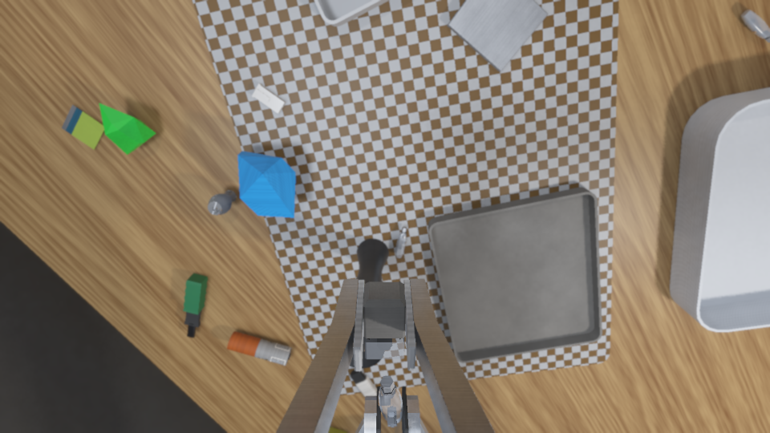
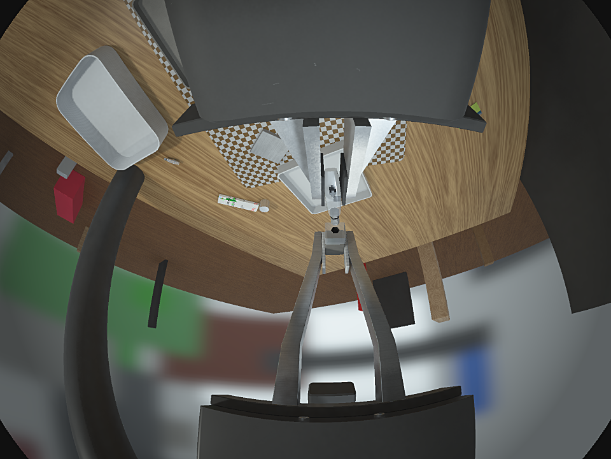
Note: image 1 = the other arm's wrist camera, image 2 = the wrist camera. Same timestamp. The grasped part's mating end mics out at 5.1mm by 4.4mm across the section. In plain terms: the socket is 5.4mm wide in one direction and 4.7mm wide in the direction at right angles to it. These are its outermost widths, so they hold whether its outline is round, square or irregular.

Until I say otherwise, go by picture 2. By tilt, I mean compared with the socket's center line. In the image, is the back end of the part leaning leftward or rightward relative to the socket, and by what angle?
Leftward, 6.7°

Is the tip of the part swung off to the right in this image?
Yes.

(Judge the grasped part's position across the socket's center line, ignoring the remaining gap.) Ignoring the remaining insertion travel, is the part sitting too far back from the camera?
No.

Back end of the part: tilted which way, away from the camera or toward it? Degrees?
Away from the camera, 15.8°

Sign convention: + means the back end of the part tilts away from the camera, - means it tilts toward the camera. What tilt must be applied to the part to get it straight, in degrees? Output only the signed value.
-15.8

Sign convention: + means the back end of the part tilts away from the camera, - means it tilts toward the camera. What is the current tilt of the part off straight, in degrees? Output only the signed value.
+15.8
